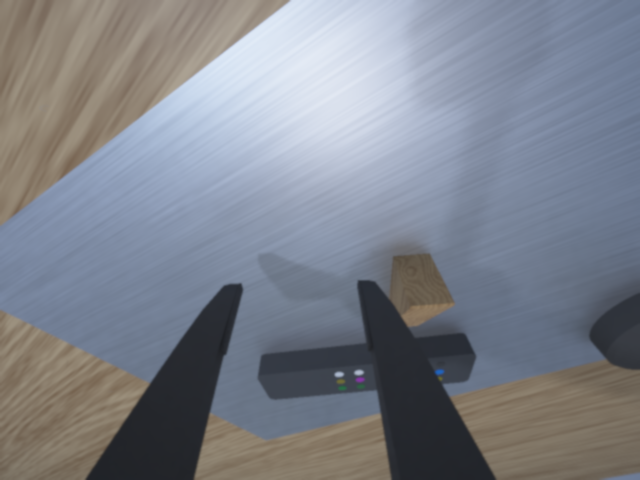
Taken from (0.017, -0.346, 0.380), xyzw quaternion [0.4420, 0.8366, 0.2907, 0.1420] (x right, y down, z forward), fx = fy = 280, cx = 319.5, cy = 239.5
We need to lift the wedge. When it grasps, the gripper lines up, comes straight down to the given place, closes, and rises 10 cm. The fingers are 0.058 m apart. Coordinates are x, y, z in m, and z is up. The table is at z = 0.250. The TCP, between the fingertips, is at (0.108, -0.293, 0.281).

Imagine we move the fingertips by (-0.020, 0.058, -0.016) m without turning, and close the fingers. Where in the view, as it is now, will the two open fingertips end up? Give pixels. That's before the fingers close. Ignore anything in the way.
(353, 284) and (451, 281)

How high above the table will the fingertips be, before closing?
0.015 m

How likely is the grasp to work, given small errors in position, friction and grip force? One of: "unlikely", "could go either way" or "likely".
likely
